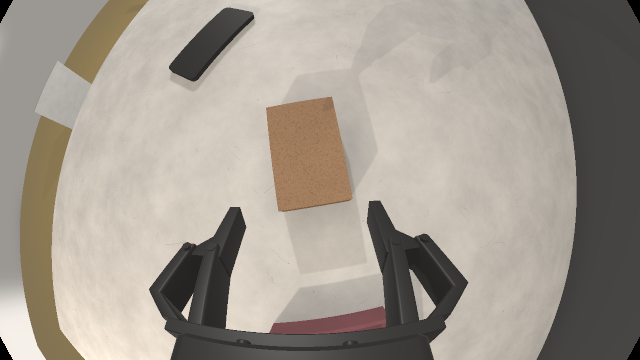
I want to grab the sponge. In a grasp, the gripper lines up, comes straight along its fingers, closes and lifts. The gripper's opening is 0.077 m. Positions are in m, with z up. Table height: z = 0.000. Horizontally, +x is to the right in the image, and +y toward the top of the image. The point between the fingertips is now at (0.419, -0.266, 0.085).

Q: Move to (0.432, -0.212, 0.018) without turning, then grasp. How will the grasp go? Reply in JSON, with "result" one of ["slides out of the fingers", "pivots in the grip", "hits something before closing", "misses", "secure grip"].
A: {"result": "hits something before closing"}

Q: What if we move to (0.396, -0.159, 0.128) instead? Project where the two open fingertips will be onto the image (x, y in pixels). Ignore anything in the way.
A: (206, 36) and (329, 20)

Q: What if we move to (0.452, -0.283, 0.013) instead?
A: (304, 236) and (386, 230)

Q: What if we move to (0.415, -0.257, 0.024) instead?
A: (262, 206) and (348, 202)

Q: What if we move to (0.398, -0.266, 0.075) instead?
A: (220, 216) and (332, 212)
